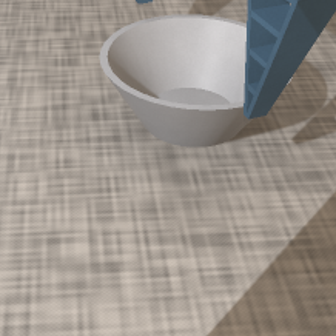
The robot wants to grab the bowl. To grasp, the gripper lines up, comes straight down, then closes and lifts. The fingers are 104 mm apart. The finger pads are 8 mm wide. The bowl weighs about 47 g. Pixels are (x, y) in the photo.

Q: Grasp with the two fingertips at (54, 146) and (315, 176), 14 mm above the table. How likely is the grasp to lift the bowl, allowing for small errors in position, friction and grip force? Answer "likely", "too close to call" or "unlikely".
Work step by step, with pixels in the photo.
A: Way in: clear.
Between the pads: nothing. They close 6 mm to the side of it.
Answer: unlikely
